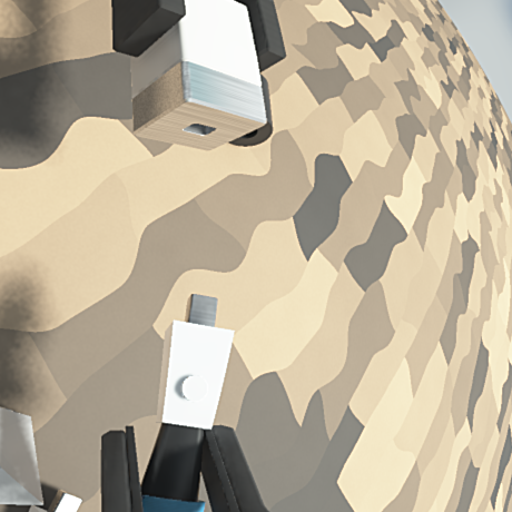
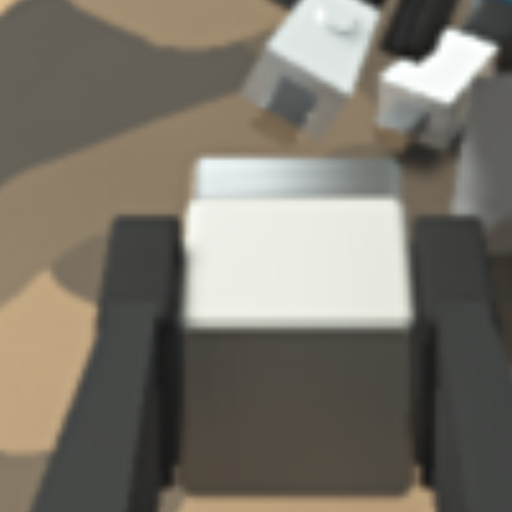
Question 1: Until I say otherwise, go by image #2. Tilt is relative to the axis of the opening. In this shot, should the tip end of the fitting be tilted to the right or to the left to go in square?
It should be tilted to the right.
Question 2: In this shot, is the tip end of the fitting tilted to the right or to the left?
It's tilted to the left.
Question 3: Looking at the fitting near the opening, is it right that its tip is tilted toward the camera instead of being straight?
No
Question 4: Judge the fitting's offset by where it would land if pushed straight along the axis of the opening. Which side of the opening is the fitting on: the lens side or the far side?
the far side
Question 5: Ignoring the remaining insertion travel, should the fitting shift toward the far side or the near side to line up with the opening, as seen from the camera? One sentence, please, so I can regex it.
It should shift toward the near side.
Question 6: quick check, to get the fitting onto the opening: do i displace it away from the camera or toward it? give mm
toward the camera, 3.9 mm
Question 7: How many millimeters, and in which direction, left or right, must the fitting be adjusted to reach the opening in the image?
2.0 mm, right
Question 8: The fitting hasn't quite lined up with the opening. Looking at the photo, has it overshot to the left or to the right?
It has overshot to the left.
